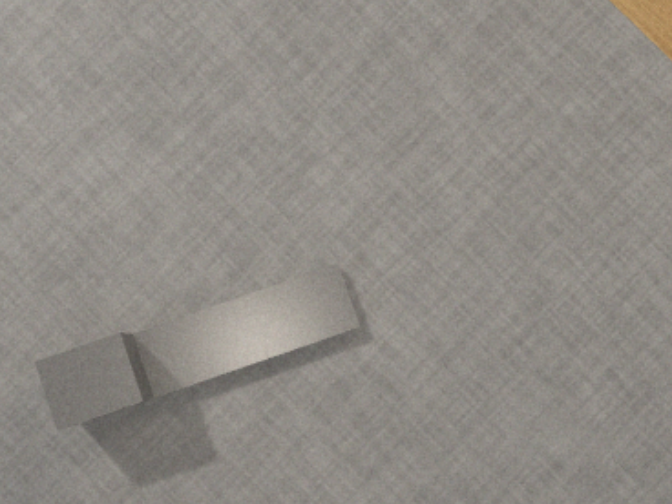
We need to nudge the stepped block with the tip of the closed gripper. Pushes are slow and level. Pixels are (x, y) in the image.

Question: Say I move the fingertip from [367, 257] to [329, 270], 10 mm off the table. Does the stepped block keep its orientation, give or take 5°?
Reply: Yes
